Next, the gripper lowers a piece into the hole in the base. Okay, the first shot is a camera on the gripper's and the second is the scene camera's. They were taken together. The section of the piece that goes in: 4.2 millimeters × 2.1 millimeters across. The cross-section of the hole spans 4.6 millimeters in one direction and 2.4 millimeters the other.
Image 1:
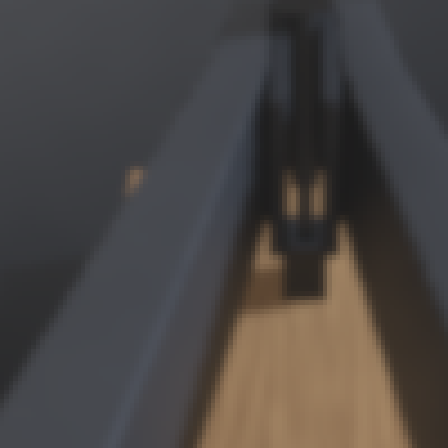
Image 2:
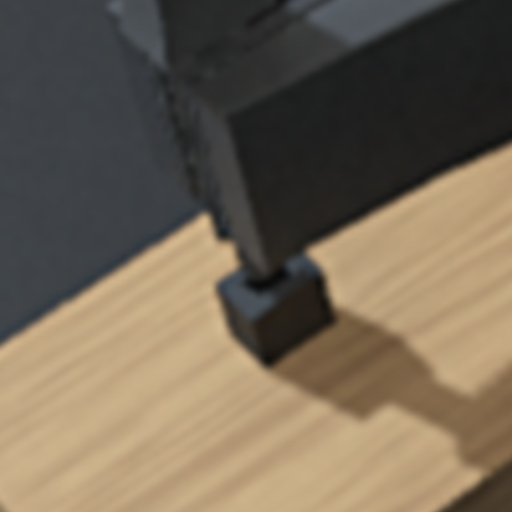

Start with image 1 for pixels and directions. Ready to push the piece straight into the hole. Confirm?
Yes. It's lined up and straight, so push it straight in.
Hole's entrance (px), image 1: (304, 232)
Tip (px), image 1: (304, 222)
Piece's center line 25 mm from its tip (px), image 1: (304, 40)
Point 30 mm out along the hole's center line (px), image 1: (304, 13)
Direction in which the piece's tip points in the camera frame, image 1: [0.00, 0.93, 0.36]
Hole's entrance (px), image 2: (269, 276)
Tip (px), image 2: (266, 265)
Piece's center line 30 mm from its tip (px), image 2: (200, 24)
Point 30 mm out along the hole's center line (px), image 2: (204, 36)
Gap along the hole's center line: 1.5 mm
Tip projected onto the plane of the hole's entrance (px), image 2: (268, 276)
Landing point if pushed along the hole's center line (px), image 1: (304, 232)

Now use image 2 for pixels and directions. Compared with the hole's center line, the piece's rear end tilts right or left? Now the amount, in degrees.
0°
